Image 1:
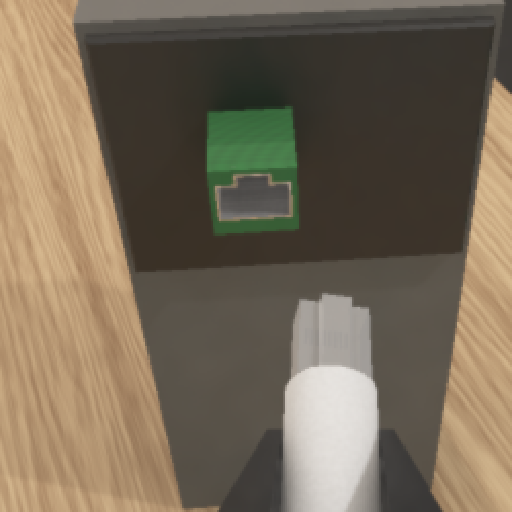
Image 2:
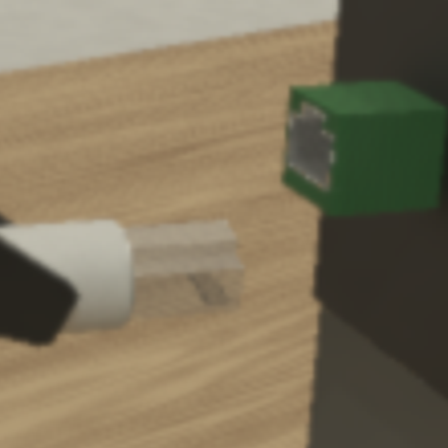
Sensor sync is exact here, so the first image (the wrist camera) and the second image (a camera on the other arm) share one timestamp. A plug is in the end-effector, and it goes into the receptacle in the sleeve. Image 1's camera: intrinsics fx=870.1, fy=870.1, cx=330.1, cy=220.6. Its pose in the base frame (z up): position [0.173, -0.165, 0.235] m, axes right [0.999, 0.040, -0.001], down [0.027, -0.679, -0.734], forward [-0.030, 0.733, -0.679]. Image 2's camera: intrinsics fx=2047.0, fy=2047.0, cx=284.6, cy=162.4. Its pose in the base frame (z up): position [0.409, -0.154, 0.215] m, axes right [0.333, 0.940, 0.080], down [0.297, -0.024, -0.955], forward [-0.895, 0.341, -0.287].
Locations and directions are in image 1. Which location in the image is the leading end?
(330, 315)
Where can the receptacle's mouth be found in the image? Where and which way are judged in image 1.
(254, 201)
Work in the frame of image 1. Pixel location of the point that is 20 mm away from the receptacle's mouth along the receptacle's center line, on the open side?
(257, 286)
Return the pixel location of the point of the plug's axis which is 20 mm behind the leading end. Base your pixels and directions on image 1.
(330, 417)
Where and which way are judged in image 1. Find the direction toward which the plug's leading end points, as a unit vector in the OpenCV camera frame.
[0.00, -0.69, 0.72]
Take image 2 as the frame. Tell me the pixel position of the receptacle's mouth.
(309, 150)
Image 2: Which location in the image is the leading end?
(227, 265)
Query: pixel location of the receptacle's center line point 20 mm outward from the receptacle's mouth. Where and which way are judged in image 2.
(177, 159)
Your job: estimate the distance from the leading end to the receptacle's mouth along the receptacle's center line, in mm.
17.2 mm
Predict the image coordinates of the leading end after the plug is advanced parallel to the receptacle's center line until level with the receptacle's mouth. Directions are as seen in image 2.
(342, 255)
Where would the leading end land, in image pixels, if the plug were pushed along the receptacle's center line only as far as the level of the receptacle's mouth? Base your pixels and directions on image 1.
(322, 244)
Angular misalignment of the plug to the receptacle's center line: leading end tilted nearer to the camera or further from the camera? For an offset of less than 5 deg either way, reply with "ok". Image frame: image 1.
ok
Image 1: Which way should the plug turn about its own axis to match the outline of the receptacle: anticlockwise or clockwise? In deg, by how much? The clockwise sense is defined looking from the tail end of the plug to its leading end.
anticlockwise, 12 deg
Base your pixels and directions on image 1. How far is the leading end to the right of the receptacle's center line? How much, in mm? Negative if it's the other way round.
11.5
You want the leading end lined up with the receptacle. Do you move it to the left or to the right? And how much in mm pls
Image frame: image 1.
left, 11.5 mm
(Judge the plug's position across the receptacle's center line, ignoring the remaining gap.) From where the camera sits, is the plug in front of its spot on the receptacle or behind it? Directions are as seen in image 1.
behind
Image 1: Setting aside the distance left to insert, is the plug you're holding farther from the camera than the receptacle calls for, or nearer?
Farther
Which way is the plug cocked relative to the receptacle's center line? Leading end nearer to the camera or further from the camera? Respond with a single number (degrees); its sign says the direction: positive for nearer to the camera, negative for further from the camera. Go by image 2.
5
